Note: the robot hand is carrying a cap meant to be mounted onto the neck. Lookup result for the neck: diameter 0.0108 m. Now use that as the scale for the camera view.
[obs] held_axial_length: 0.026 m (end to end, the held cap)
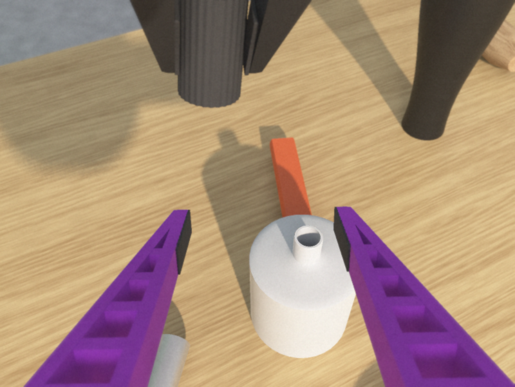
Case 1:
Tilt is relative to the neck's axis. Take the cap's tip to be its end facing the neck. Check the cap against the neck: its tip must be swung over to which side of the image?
Right

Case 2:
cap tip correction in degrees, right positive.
5.7

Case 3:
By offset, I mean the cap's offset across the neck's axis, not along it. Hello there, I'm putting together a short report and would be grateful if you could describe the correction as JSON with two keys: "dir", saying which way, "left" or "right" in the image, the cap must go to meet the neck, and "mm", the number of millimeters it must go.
{"dir": "right", "mm": 31}

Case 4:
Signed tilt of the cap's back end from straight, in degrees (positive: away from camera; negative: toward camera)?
+10.1°

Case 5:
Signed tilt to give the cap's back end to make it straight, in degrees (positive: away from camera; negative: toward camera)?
-10.1°

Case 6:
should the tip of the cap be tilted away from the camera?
yes

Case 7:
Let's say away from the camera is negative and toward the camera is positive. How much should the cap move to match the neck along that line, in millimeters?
-5 mm

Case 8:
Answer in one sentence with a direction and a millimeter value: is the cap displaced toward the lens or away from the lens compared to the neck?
It is displaced 5 mm toward the lens.

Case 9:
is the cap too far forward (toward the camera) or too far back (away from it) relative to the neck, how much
too far forward, 5 mm
